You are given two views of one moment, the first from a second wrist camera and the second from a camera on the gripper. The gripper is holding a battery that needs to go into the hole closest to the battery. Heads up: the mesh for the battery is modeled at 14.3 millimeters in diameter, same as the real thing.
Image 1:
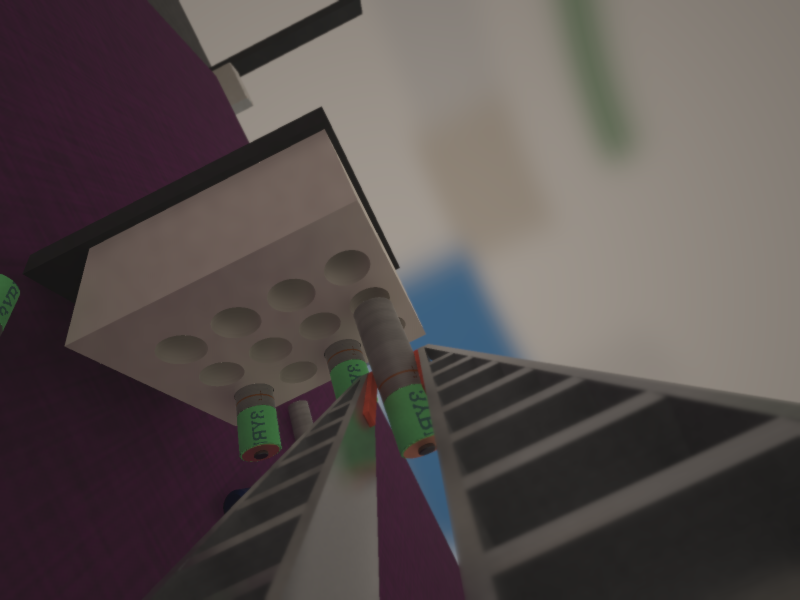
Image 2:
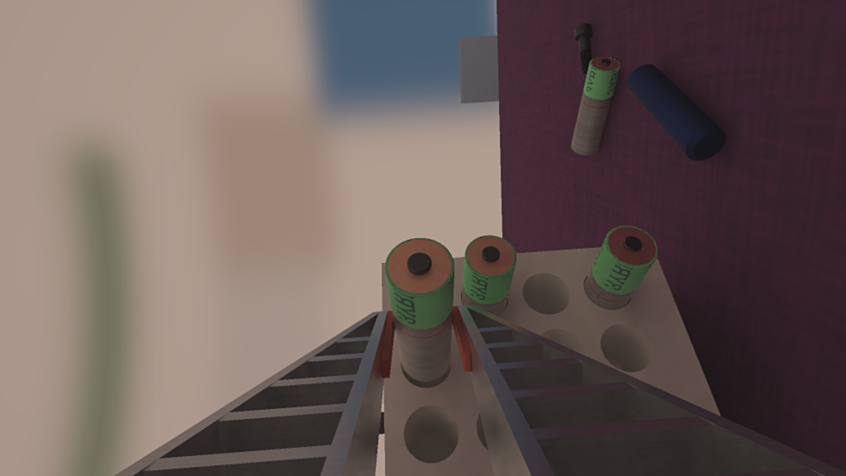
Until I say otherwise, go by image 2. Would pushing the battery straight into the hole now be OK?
Yes. It's lined up and straight, so guide it straight in.
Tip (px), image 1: (373, 310)
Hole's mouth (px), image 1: (369, 302)
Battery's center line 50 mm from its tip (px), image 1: (426, 446)
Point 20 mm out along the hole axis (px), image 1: (387, 346)
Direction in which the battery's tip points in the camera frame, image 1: [-0.33, -0.72, 0.62]
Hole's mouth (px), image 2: (426, 362)
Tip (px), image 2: (425, 357)
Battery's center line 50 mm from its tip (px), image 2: (419, 265)
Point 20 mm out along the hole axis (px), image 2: (424, 334)
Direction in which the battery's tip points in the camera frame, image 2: [0.02, 0.58, 0.81]
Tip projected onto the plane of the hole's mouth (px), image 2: (426, 362)
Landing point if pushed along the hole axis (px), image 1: (369, 302)
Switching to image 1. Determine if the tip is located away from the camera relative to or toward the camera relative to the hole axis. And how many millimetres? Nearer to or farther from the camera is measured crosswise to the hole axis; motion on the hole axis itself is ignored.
0.0 mm
